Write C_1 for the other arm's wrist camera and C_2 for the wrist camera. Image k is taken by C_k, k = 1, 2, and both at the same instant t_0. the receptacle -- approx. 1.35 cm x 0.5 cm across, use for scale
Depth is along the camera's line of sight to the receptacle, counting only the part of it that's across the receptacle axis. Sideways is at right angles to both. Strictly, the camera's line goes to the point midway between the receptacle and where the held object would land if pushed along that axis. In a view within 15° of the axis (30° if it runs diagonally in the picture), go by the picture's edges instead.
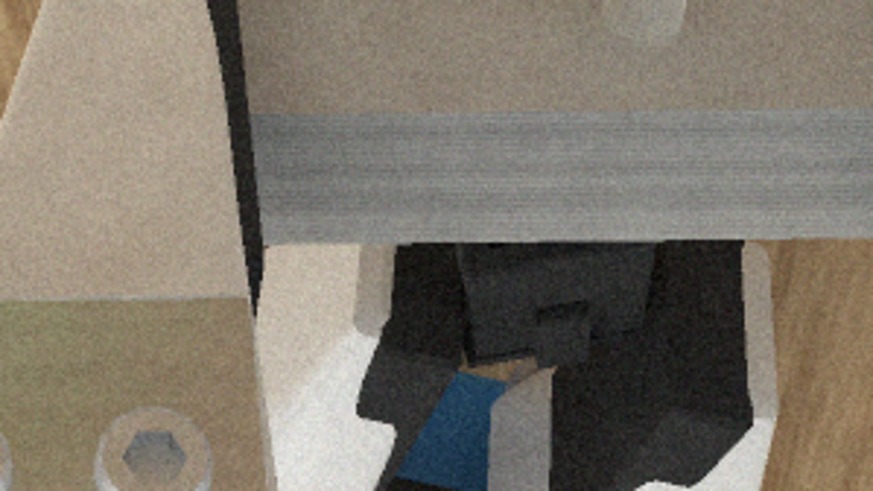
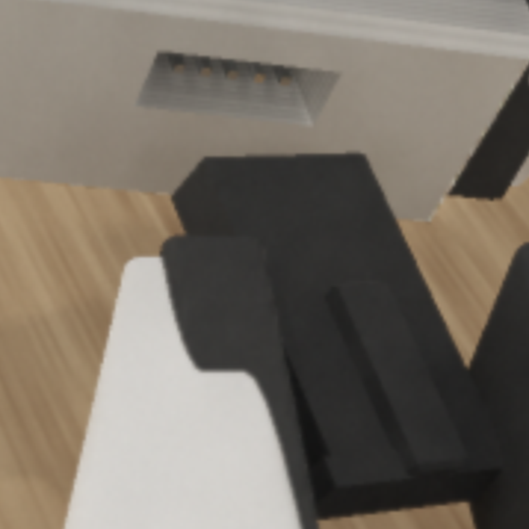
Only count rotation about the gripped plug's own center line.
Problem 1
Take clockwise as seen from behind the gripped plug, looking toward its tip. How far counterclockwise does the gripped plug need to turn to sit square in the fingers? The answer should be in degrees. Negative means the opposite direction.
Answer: 19
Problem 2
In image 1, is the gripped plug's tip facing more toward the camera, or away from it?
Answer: toward
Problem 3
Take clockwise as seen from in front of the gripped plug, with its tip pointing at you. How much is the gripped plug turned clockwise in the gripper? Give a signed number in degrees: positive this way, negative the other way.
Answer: -19
